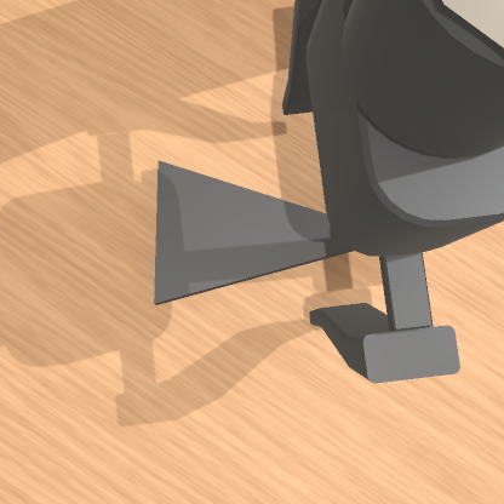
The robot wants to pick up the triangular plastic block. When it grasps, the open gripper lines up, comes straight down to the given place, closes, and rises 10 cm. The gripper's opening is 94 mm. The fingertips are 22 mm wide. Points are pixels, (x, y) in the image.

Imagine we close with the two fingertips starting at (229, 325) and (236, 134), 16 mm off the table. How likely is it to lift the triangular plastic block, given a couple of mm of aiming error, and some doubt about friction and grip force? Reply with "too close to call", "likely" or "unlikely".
too close to call
